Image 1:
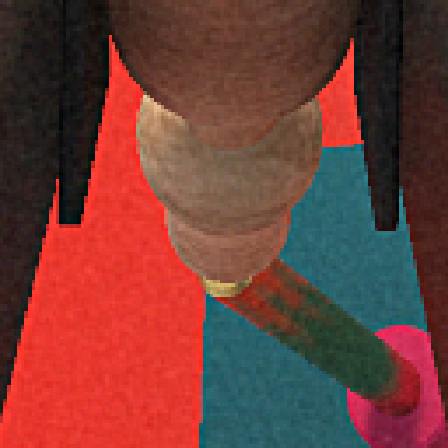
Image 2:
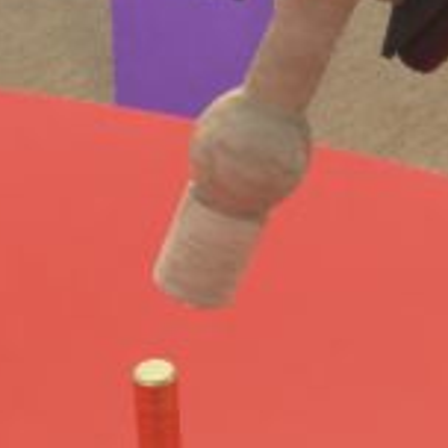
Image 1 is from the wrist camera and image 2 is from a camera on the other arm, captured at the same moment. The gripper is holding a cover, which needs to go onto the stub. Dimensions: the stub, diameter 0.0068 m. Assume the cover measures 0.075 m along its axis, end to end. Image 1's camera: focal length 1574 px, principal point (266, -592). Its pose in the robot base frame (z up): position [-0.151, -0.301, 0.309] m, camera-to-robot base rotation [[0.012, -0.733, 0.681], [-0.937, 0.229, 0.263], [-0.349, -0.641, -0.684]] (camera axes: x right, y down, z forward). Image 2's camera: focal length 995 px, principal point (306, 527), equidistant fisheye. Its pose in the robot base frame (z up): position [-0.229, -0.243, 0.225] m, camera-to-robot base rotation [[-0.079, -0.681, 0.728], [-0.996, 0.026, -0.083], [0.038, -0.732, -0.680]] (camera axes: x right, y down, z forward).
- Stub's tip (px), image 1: (223, 260)
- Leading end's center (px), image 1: (228, 216)
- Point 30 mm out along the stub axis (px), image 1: (102, 170)
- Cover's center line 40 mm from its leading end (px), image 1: (231, 44)
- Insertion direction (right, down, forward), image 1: [0.35, 0.64, 0.68]
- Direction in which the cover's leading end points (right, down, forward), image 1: [-0.02, 0.70, 0.71]
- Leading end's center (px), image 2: (191, 287)
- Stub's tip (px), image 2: (154, 369)
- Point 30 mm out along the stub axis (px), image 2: (144, 185)
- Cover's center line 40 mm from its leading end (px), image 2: (305, 30)
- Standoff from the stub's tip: 14.0 mm
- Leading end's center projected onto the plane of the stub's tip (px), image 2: (194, 369)
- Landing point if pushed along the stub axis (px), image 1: (278, 255)
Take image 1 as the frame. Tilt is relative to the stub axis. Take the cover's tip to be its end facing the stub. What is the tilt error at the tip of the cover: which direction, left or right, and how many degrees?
Left, 22°
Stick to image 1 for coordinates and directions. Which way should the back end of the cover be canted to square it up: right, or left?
It should be canted left.
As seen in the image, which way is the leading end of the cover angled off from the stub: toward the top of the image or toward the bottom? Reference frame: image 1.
bottom
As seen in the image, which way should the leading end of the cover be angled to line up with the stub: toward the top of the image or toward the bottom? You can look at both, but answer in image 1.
top
